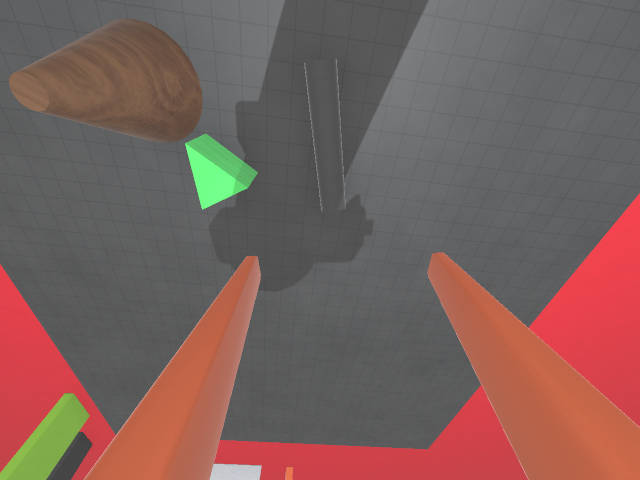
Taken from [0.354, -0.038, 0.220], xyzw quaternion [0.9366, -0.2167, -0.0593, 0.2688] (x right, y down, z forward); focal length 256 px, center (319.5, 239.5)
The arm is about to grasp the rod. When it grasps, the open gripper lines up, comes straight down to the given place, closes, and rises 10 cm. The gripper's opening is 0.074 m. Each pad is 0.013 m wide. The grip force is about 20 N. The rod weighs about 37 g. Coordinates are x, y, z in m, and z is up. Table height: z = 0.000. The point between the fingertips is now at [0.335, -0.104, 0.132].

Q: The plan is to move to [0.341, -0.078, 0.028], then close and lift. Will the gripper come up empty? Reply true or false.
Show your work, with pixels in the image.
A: Open fingertips: [274, 149] and [376, 147]
Their height above the table: 0.028 m
Way in: clear.
Between the pads: nothing. They close 0.006 m short of it.
Answer: true
